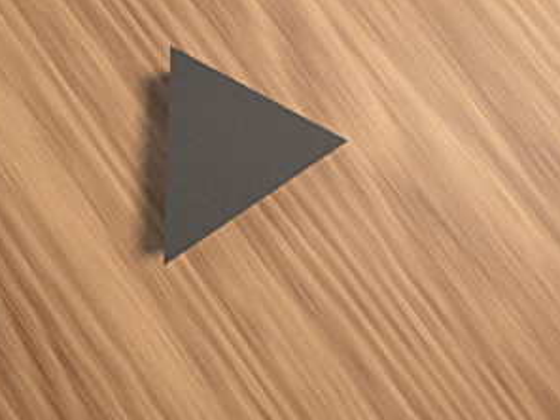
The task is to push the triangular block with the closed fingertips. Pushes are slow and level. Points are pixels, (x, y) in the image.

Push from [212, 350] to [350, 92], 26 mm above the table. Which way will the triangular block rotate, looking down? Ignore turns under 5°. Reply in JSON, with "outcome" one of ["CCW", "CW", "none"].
{"outcome": "CCW"}
